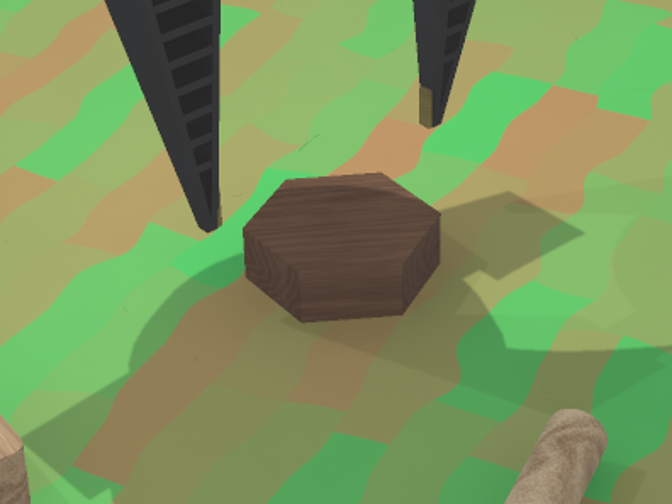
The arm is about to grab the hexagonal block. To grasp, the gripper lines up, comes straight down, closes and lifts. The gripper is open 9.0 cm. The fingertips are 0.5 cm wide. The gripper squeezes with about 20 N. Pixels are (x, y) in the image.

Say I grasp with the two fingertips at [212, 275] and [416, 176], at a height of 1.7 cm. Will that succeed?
Yes.
